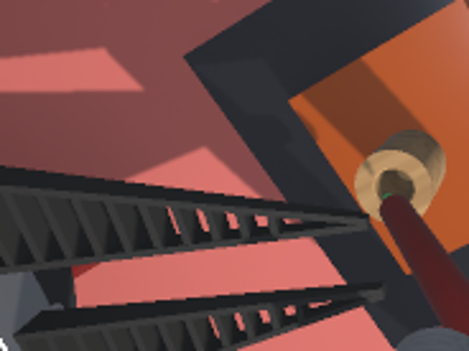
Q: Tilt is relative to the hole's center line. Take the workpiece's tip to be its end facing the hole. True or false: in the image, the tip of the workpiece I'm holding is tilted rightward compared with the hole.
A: False
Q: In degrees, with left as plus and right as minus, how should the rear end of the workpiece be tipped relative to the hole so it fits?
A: +21.9°
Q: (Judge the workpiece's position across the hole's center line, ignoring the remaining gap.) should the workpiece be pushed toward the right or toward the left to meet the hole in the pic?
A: toward the right
